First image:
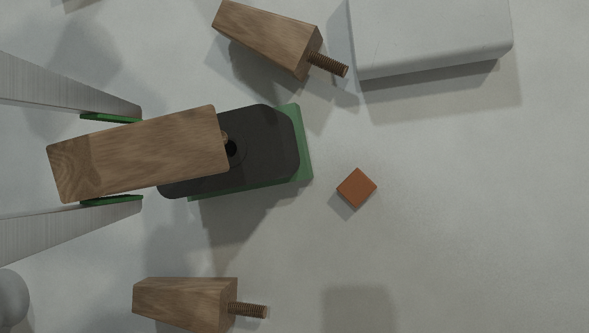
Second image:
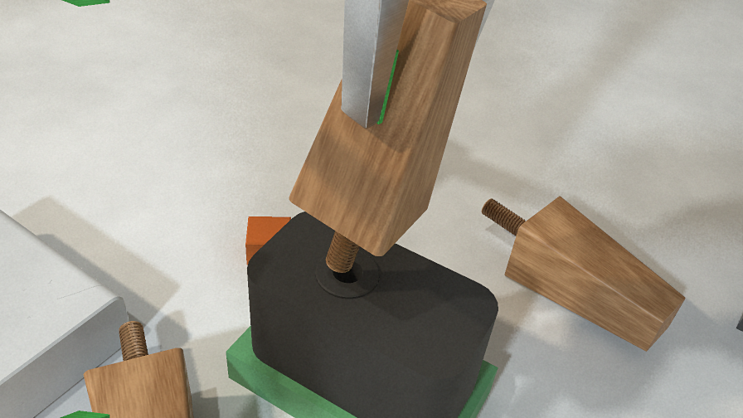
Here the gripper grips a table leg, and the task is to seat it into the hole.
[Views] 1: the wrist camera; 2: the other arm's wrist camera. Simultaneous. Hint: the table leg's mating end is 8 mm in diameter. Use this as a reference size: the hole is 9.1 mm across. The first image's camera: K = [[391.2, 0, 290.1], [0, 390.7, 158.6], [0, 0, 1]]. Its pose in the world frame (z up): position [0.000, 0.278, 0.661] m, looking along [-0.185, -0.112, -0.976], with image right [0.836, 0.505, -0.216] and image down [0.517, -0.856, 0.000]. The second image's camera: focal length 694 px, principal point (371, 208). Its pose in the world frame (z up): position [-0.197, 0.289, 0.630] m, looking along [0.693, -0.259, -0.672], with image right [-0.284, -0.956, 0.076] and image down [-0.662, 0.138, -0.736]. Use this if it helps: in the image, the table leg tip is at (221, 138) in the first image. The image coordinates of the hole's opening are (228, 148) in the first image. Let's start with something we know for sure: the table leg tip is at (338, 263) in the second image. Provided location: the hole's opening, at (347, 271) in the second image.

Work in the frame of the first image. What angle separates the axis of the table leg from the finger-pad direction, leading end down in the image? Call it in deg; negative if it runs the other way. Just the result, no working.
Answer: -9
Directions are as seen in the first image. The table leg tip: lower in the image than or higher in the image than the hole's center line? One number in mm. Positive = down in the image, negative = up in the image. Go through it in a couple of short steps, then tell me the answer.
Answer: Leading end at (221, 138), hole at (228, 148)
Gap along the axis ≈ 7.8 mm
Pushed straight in, it lands at (227, 138)
Its miss has a component of 9.7 px up in the image
Scale that way ≈ 2.0 px/mm
Offset = 9.7 / 2.0 = 4.8 mm
Final answer: -4.8
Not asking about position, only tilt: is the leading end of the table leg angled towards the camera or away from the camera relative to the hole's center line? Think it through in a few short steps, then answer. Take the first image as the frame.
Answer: Leading end at (221, 138)
50 mm back along its center line: (151, 153)
If it were straight, that would be at (166, 130)
The difference has a component of 14.1 px away from the camera
At about 2.51 px/mm, that's 14.1 / 2.51 = 5.6 mm
Its back end leans asin(5.6 / 50) = 6° that way, so its leading end points towards the camera
Final answer: Towards
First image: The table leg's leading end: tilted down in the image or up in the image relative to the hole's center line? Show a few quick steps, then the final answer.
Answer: Leading end at (221, 138)
50 mm back along its center line: (151, 153)
If it were straight, that would be at (166, 130)
The difference has a component of 24.1 px down in the image
At about 2.78 px/mm, that's 24.1 / 2.78 = 8.7 mm
Its back end leans asin(8.7 / 50) = 10° that way, so its leading end points up in the image
Final answer: Up
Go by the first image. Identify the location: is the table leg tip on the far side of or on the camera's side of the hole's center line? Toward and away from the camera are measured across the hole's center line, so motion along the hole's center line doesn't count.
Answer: Far side
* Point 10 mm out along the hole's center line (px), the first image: (220, 148)
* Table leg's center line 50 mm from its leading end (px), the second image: (390, 121)
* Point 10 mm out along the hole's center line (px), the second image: (349, 248)
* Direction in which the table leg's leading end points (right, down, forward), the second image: [-0.28, 0.73, 0.62]
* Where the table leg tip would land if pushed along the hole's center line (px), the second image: (337, 281)
